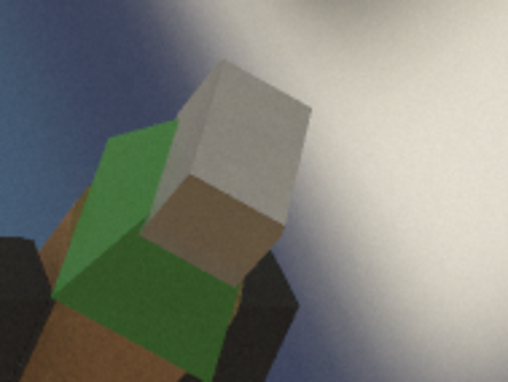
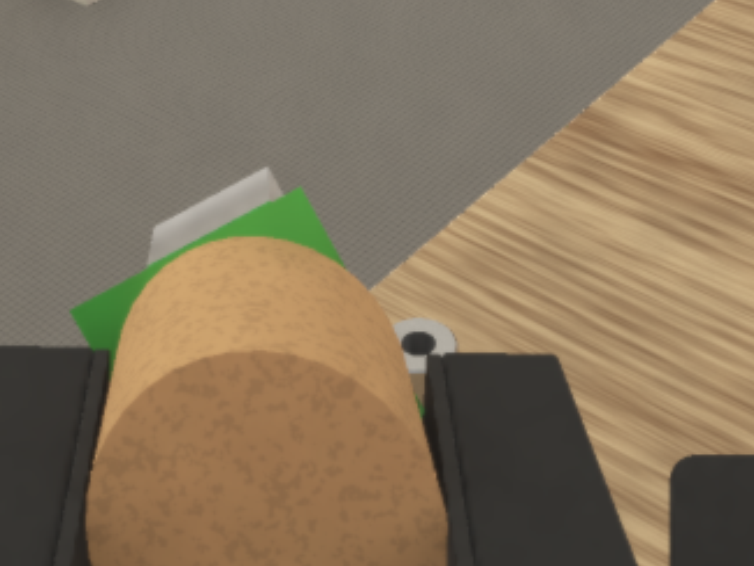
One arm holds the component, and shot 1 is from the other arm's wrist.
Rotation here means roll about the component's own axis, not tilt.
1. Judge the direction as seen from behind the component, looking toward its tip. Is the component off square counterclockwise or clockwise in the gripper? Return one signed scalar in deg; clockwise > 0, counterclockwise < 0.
-29.3

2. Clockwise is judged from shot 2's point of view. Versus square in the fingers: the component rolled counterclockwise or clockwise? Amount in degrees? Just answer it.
Counterclockwise, 29.3 degrees
